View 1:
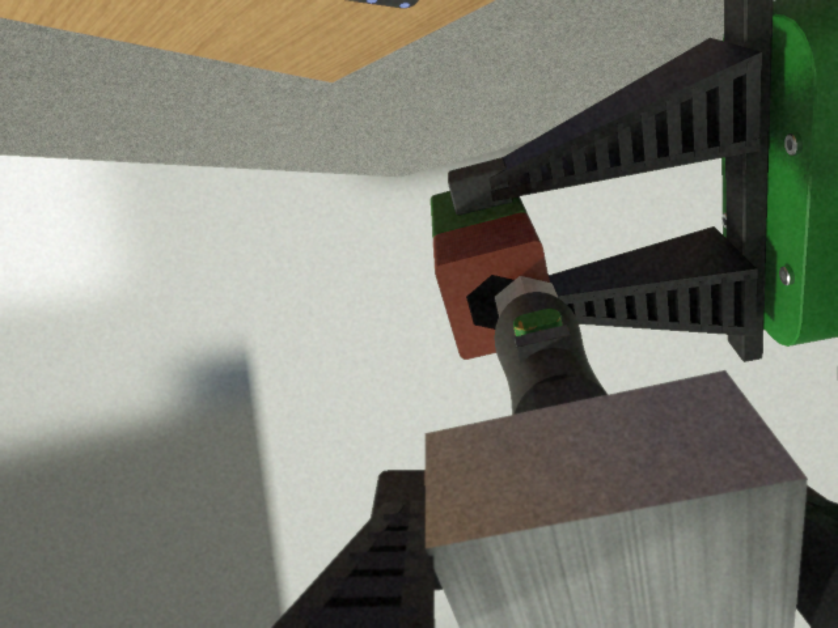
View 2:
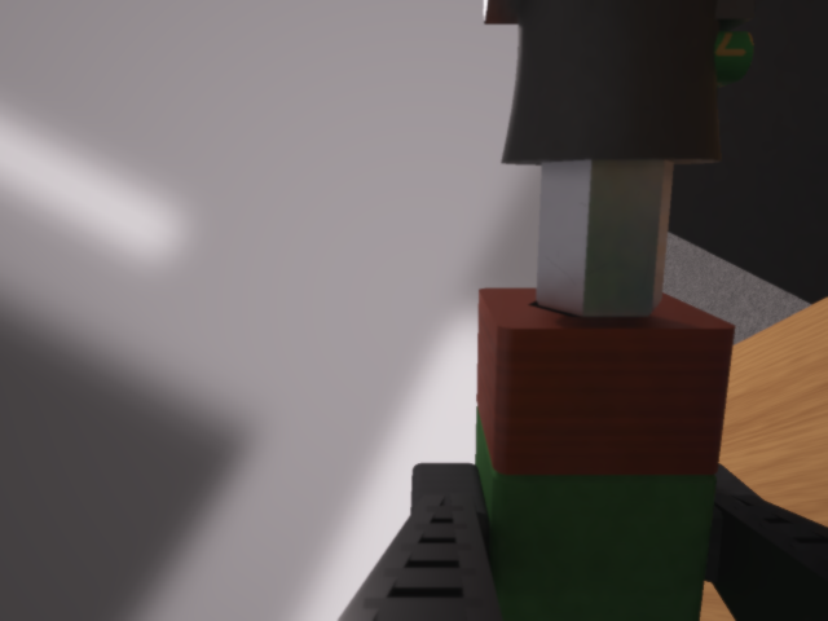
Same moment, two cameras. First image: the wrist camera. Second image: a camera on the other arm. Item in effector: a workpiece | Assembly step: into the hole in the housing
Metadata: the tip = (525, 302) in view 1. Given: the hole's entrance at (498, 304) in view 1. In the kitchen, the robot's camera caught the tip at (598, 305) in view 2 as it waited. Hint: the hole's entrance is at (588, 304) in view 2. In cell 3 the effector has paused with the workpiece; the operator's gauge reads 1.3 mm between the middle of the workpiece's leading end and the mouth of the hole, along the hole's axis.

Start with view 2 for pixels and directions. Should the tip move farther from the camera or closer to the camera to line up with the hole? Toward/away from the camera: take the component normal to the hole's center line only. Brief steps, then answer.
View 2: tip at (598, 305), hole at (588, 304)
View 1: tip at (525, 302), hole at (498, 304)
Let g be the gap along the axis, d the offset away from view 2's camera, and s the offset to the right in view 2
s ≈ 1.3 mm
In view 2 it looks 0.1 mm out along the axis: 0.98 g + 0.2 d = 0.1
In view 1 it looks 6.1 mm across the axis (right is positive): -0.95 d + 0.3 s = 6.1
Solving: g = 1.3 mm, d = -6.0 mm
Answer: Farther
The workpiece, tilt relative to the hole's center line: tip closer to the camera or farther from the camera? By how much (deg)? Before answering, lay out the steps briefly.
If it were straight, the workpiece would be seen about 78° from end-on
It's seen about 79° from end-on
Its tail end leans 79 - 78 = 1° farther from the camera, so its tip points closer to the camera
Answer: Closer, 1°
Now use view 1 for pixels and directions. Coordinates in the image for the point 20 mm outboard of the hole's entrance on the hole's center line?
(510, 351)
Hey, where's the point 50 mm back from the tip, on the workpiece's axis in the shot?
(574, 457)
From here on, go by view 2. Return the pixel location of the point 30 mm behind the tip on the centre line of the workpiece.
(615, 44)
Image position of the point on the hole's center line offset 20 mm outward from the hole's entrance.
(598, 151)
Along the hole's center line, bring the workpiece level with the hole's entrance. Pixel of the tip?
(597, 315)
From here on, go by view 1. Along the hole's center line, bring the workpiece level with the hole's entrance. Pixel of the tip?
(524, 299)
